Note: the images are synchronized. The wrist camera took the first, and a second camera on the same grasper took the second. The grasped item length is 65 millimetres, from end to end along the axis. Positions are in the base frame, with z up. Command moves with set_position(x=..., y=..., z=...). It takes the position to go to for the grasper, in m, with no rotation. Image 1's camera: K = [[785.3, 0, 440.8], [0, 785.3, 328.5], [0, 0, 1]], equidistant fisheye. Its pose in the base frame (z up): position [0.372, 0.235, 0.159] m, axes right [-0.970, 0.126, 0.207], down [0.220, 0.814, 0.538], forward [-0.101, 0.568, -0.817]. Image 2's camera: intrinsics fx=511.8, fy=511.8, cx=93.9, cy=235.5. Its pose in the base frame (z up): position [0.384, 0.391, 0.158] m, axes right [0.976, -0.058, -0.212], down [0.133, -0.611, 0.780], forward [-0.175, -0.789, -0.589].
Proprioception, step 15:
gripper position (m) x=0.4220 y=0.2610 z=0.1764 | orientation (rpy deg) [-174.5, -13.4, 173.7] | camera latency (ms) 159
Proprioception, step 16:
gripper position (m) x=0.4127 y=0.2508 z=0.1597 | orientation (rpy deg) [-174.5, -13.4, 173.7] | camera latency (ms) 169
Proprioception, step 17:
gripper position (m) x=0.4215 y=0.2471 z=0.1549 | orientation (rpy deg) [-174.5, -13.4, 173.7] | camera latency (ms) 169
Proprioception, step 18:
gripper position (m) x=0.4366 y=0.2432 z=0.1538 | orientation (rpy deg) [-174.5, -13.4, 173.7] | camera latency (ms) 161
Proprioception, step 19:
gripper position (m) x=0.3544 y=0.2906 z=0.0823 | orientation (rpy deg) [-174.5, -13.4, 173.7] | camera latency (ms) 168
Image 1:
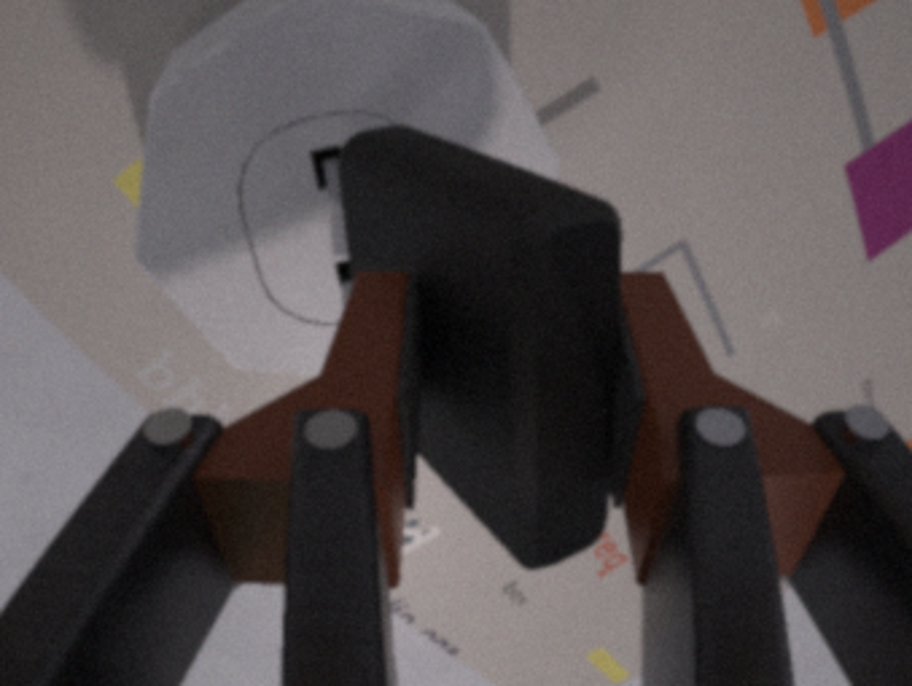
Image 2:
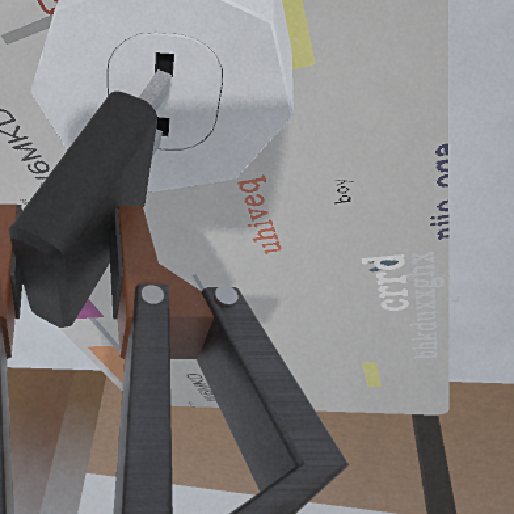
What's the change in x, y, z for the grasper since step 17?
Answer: x=-0.0671 y=0.0435 z=-0.0726
